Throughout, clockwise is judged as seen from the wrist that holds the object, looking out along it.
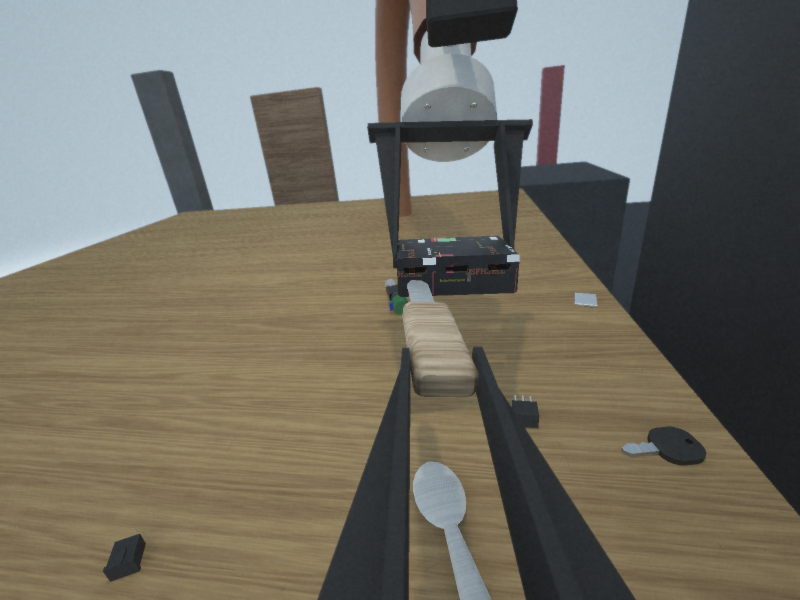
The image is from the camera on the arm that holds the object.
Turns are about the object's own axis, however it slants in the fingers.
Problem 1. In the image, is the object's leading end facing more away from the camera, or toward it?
Away
